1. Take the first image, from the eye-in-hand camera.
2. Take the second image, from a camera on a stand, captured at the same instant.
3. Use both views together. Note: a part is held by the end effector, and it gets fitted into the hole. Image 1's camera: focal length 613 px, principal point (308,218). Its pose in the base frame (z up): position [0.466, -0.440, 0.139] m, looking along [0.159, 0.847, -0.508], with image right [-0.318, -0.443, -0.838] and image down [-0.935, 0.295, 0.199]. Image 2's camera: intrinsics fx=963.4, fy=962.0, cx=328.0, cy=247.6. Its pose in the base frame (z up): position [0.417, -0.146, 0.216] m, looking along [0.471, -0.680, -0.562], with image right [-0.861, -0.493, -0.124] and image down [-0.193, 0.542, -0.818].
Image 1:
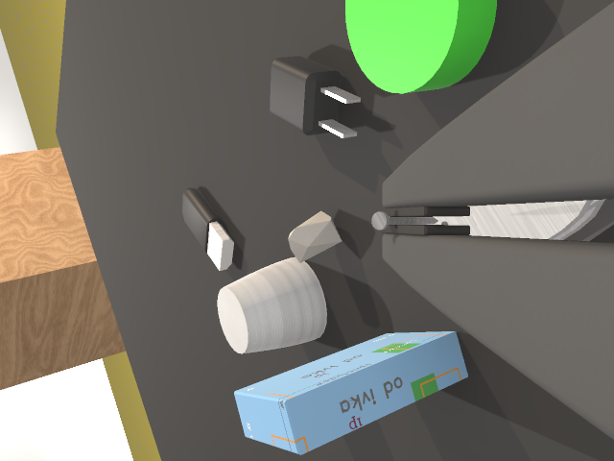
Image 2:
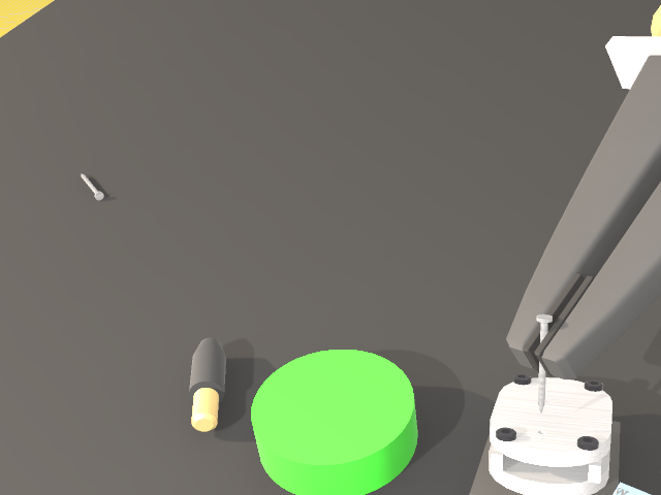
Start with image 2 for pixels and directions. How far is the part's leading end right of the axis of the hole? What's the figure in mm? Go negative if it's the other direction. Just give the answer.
-0.5

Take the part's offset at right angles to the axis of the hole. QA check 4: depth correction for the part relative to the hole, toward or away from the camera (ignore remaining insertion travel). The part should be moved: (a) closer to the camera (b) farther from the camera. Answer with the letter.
a

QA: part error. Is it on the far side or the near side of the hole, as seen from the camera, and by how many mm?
Far side, 1.3 mm
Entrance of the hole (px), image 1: (444,225)
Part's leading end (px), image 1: (438,220)
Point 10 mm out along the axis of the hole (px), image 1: (425,225)
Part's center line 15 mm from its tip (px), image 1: (406,220)
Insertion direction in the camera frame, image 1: [0.65, 0.00, 0.76]
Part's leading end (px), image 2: (540,413)
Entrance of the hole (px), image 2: (542,432)
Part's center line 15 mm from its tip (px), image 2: (542,359)
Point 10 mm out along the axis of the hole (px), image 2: (543,396)
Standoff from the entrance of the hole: 4.8 mm
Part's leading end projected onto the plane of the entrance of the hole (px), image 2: (540,430)
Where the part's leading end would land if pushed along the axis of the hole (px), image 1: (447,220)
